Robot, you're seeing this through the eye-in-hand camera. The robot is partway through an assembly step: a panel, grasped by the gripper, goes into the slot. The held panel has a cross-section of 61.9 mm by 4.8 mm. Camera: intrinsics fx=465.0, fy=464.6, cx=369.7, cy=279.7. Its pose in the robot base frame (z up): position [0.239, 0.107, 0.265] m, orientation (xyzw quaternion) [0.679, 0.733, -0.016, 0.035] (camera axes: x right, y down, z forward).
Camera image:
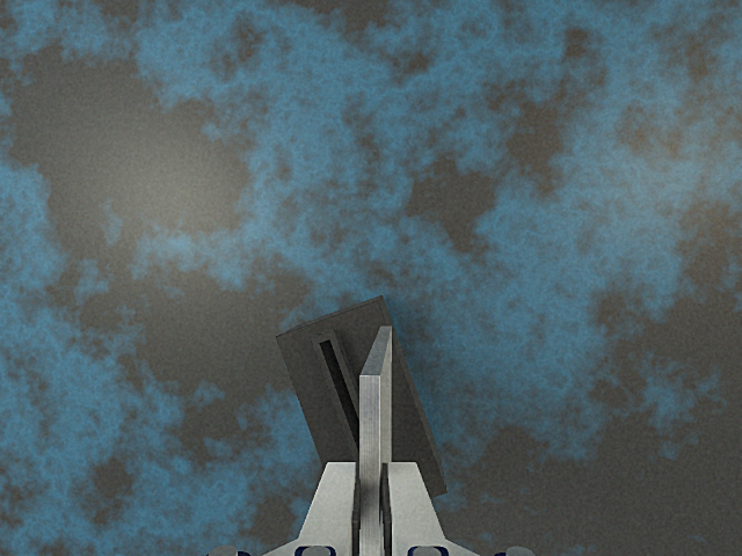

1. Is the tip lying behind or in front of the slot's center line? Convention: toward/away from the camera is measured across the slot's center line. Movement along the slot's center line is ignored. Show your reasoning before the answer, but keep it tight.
Tip at (386, 394), slot at (347, 404)
Gap along the axis ≈ 3.9 mm
Pushed straight in, it lands at (386, 392)
Its miss has a component of 23.6 px toward the viewer
Scale that way ≈ 2.15 px/mm
Offset = 23.6 / 2.15 = 11.0 mm
=> In front

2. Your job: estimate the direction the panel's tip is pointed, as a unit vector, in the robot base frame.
[0.00, 0.00, -1.00]

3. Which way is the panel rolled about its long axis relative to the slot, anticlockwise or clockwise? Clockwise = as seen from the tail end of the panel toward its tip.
Clockwise

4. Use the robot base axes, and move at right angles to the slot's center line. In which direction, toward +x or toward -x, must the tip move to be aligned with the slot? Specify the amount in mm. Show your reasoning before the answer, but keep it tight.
Move to the right ≈ -15.6 mm, along [0.20, 0.98, 0.00]
Move away from the viewer ≈ 11.0 mm, along [0.98, -0.20, 0.00]
x: -15.6 × 0.2 + 11.0 × 0.98 = 7.7 mm
=> 7.7 mm +x

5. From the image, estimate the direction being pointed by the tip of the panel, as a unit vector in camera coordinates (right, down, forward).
[0.07, -0.02, 1.00]

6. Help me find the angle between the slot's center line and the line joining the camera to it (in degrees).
18

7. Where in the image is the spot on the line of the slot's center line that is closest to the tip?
(346, 407)
